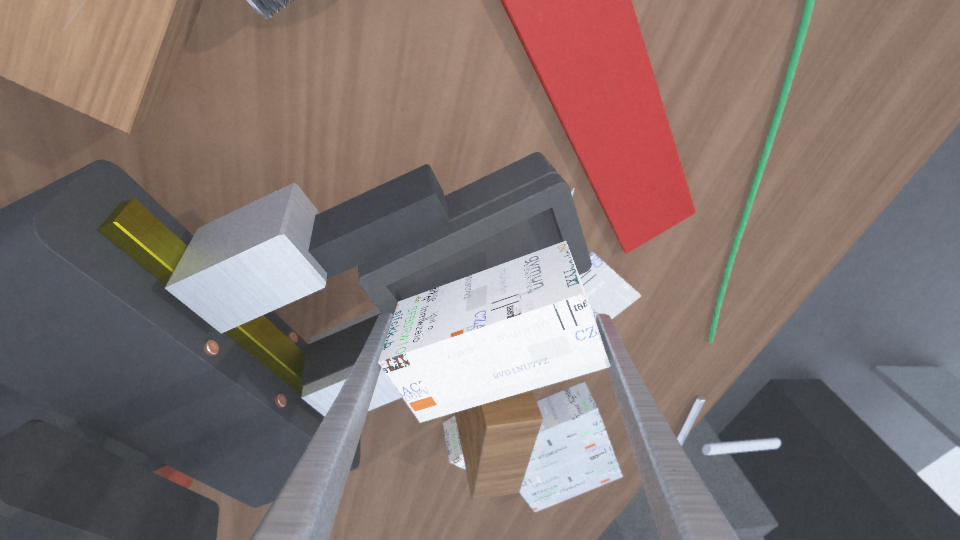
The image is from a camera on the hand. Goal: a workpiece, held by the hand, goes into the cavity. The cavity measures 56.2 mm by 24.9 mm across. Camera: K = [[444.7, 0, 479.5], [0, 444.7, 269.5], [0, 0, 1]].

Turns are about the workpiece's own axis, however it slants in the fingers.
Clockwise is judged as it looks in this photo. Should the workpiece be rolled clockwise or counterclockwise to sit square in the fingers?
clockwise
